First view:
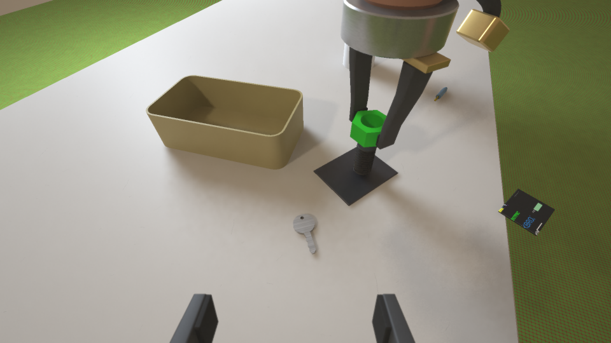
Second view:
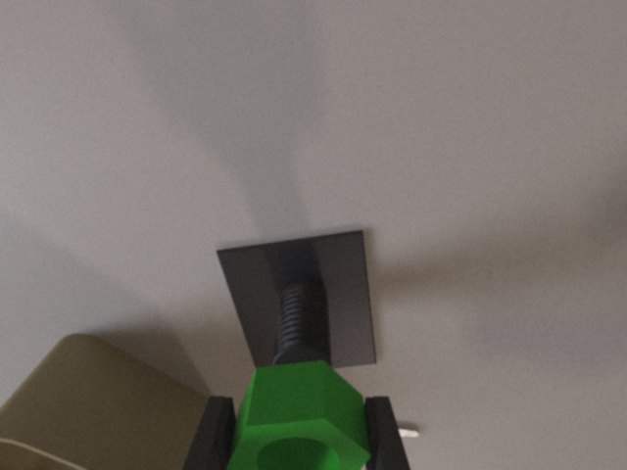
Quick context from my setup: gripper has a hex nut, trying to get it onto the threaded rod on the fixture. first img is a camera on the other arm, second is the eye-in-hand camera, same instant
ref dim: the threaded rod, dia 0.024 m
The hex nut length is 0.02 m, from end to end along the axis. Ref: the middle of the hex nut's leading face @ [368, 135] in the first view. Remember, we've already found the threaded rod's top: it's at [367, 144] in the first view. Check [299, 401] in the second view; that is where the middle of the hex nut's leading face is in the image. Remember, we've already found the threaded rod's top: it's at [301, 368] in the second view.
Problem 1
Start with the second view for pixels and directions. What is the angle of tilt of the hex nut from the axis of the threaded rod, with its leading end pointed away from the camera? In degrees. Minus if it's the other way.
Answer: 0
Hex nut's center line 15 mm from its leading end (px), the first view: [371, 124]
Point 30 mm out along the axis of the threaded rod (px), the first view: [371, 124]
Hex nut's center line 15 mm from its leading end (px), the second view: [298, 444]
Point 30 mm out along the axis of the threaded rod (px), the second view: [298, 446]
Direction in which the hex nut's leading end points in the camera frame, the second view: [0.00, -0.47, 0.88]
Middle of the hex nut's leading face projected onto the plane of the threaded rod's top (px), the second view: [301, 368]
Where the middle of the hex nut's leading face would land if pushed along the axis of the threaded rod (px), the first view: [366, 144]
